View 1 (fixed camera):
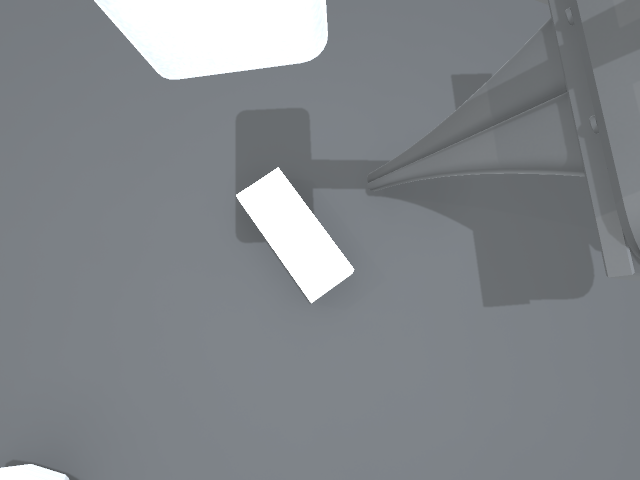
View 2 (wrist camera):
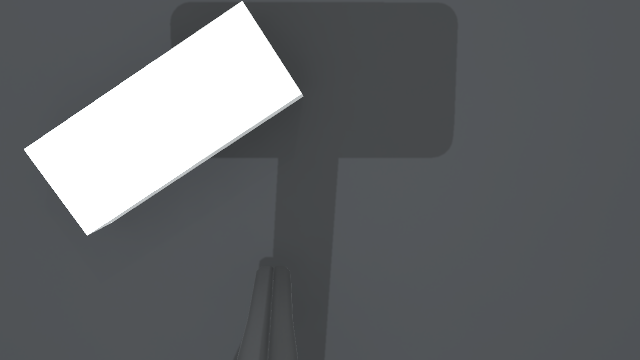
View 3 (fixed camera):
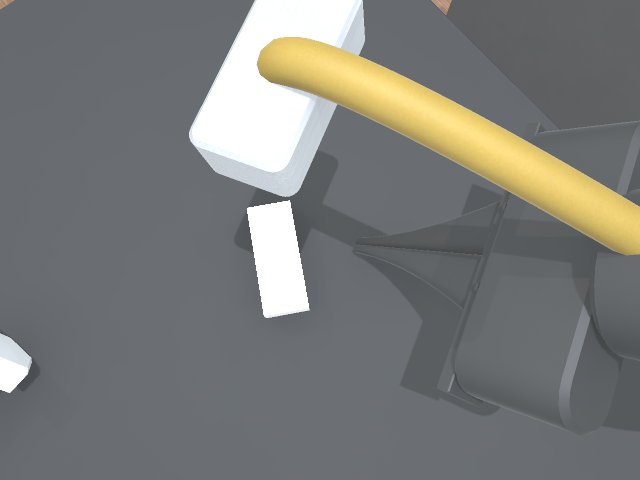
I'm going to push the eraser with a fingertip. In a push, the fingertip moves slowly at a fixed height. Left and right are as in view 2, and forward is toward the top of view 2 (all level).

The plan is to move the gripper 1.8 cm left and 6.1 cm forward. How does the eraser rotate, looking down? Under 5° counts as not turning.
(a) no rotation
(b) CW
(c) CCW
c

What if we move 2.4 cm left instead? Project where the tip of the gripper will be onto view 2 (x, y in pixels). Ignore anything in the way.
(177, 270)
